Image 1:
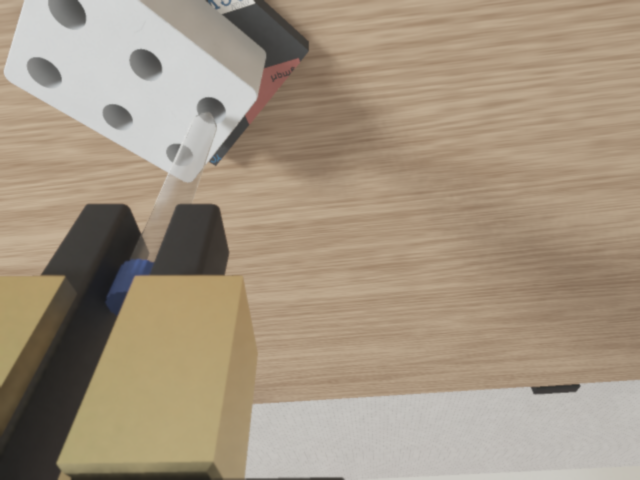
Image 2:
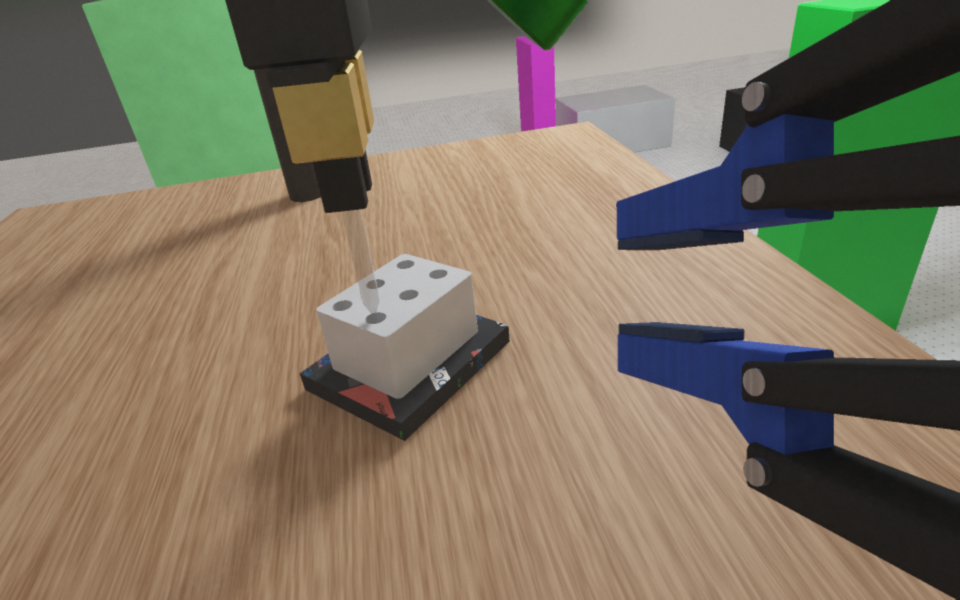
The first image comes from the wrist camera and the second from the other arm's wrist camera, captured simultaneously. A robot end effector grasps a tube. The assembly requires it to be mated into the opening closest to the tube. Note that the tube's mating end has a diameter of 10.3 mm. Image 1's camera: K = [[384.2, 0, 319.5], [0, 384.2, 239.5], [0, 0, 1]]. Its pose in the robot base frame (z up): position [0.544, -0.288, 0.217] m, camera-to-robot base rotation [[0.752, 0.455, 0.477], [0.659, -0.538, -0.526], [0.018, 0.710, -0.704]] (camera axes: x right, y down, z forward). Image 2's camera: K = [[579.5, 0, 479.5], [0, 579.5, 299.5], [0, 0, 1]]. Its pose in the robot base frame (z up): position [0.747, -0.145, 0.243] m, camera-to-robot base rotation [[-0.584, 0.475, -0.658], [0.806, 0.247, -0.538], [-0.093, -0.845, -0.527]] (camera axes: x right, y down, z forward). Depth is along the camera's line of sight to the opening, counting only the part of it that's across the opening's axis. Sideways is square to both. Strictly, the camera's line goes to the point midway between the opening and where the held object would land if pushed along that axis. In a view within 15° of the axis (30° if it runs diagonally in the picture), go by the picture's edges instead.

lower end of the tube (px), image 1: [208, 115]
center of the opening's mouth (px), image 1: [211, 110]
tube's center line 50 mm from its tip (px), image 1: [181, 185]
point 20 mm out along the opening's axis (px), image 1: [202, 134]
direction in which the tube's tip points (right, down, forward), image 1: [-0.02, -0.71, 0.71]
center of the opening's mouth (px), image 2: [375, 318]
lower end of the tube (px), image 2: [373, 313]
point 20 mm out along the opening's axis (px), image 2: [369, 289]
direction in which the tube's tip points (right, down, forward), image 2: [0.09, 0.84, 0.53]
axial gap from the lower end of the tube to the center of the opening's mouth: 0.25 cm
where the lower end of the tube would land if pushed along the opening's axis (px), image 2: [374, 317]
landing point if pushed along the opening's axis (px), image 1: [209, 112]

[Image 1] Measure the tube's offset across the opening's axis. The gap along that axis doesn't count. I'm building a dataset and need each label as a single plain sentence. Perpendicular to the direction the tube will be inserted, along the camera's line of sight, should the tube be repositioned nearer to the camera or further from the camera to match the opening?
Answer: It should be repositioned nearer to the camera.
